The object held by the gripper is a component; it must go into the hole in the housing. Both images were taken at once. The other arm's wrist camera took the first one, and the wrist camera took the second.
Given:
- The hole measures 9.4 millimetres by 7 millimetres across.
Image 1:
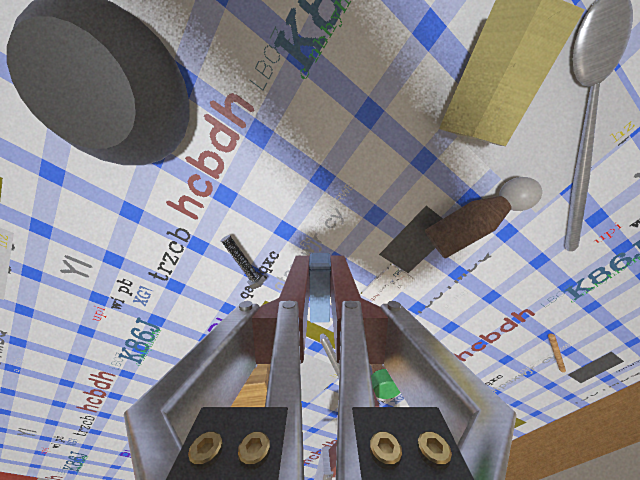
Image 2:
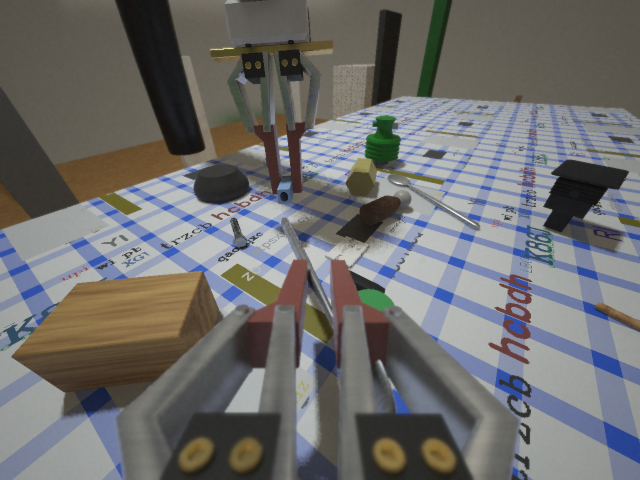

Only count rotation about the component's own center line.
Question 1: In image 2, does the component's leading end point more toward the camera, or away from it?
away
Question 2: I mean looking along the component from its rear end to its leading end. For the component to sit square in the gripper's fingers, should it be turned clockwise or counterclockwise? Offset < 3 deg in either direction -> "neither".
counterclockwise
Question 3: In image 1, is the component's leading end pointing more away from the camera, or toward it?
toward
